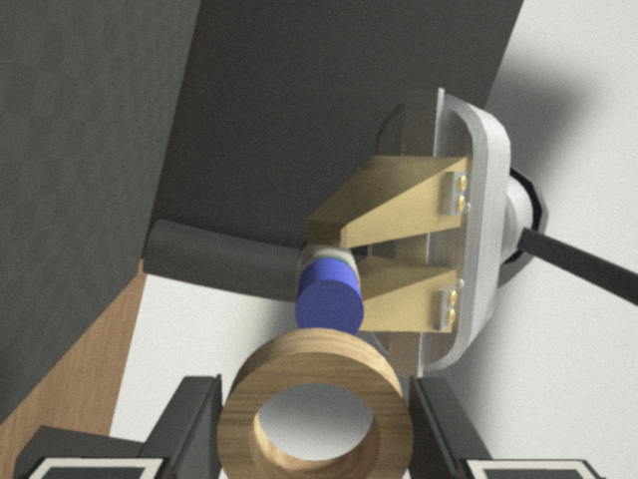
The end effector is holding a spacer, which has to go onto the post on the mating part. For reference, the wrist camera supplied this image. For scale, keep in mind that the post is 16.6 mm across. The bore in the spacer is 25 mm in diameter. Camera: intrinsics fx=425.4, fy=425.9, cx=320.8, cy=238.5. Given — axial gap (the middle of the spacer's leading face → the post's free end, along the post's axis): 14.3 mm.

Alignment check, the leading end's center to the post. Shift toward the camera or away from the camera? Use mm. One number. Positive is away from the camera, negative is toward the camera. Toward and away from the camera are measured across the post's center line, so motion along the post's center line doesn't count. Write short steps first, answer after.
Leading end at x=315, y=409, post at x=329, y=312
Gap along the axis ≈ 14.3 mm
Pushed straight on, it lands at x=316, y=374
Its miss has a component of 61.9 px away from the camera
Scale that way ≈ 3.84 px/mm
Offset = 61.9 / 3.84 = 16.1 mm
So: -16.1

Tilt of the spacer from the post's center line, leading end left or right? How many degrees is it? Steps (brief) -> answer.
Leading end at x=315, y=409
10 mm back along its center line: x=315, y=440
If it were straight, that would be at x=315, y=440
The difference has a component of 0.0 px right
At about 5.25 px/mm, that's 0.0 / 5.25 = 0.0 mm
Its rear end leans asin(0.0 / 10) = 0° that way
So: 0 degrees

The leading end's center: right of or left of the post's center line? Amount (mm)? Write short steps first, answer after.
Leading end at x=315, y=409, post at x=329, y=312
Gap along the axis ≈ 14.3 mm
Pushed straight on, it lands at x=316, y=374
Its miss has a component of 15.0 px left
Scale that way ≈ 4.12 px/mm
Offset = 15.0 / 4.12 = 3.6 mm
So: left, 3.6 mm

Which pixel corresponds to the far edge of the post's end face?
x=330, y=344

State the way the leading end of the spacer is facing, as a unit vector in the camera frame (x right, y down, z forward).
[-0.01, -0.20, 0.98]
